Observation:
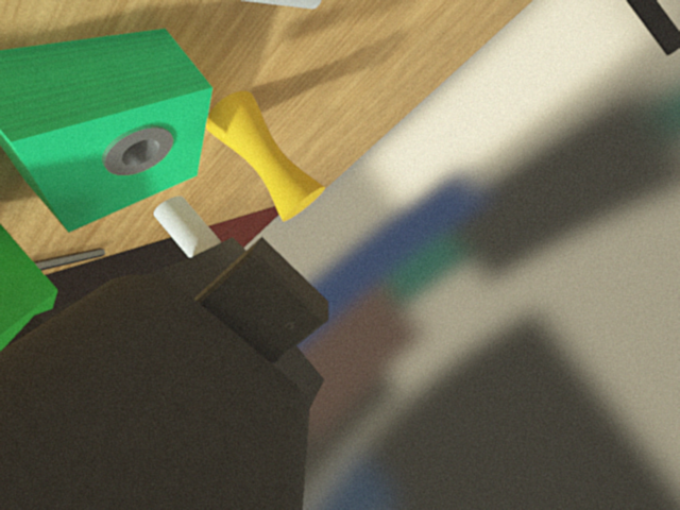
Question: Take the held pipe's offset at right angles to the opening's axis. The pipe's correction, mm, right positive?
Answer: 4.7 mm

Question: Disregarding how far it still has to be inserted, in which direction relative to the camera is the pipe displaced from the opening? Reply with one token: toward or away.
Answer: away

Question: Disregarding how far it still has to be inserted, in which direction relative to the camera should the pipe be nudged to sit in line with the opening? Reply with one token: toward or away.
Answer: toward
